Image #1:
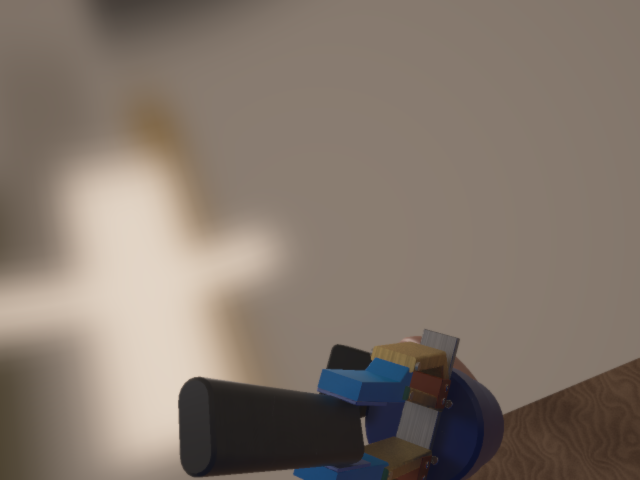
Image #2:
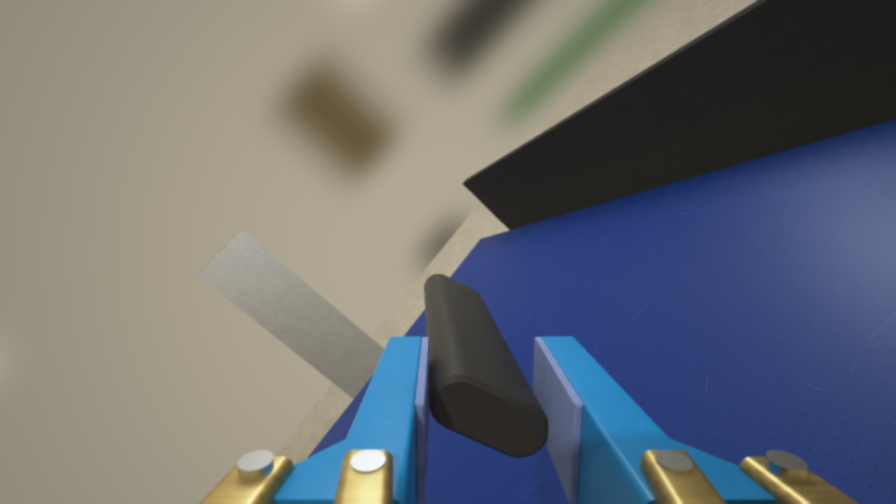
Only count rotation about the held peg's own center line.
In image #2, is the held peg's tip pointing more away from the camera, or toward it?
away

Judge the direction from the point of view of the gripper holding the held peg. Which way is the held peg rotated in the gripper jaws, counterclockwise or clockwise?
clockwise

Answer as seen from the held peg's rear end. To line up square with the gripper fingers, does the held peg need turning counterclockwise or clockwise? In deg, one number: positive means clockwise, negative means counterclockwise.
-27
